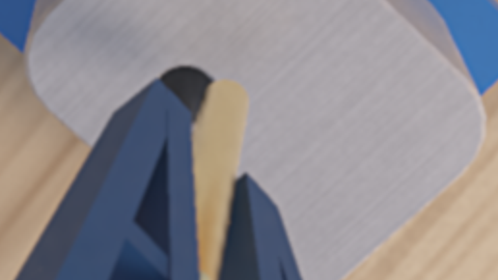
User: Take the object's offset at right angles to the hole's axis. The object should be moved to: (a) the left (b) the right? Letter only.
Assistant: a
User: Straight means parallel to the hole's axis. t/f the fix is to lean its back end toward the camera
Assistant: false
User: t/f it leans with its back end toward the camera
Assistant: true
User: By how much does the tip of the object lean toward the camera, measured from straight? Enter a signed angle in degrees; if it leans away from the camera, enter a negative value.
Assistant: -8°
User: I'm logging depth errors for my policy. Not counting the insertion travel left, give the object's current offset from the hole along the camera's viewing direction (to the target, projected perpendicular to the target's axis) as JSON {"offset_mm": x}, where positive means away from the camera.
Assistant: {"offset_mm": -1.6}
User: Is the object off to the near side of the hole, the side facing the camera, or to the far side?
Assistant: near
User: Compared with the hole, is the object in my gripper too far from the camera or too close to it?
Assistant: It's too close to the camera.
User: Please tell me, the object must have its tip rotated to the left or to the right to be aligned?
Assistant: To the left.
